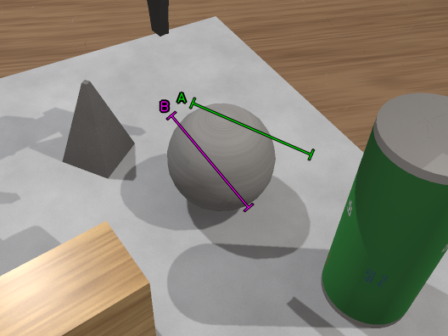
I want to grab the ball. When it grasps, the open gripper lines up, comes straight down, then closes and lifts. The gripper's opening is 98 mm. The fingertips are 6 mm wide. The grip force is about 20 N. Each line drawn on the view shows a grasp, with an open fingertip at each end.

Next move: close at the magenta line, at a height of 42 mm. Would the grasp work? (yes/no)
yes
